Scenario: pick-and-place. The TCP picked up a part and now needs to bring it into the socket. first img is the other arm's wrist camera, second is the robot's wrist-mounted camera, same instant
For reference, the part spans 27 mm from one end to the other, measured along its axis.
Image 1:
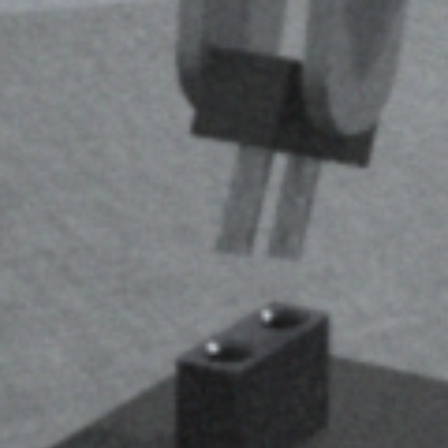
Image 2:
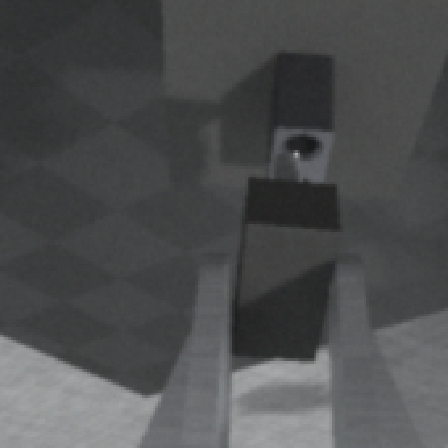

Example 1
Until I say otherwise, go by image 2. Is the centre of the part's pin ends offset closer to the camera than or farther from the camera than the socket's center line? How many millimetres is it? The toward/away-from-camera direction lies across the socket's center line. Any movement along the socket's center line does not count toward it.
Closer, 5.0 mm

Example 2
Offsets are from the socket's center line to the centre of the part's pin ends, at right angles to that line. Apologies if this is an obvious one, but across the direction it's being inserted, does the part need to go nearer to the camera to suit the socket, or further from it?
further

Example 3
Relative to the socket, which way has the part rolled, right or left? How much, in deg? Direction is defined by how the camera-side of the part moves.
Right, 2°

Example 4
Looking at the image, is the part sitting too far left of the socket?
Yes

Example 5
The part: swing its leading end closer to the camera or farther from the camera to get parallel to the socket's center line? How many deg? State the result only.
Closer, 22°

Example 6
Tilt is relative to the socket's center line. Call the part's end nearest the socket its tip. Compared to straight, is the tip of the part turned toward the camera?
No

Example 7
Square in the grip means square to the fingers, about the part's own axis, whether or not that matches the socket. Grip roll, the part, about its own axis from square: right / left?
Right
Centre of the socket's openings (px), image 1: (256, 334)
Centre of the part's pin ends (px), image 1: (258, 256)
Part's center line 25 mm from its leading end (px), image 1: (299, 78)
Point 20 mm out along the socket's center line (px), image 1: (259, 194)
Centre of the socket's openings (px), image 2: (298, 169)
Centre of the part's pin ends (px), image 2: (281, 195)
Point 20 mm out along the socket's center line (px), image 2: (297, 267)
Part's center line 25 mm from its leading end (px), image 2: (282, 291)
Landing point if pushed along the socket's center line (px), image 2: (282, 151)
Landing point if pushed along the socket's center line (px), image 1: (257, 318)

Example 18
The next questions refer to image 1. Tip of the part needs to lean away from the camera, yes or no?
Yes

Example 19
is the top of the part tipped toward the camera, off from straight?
no

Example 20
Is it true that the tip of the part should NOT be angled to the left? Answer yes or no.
yes
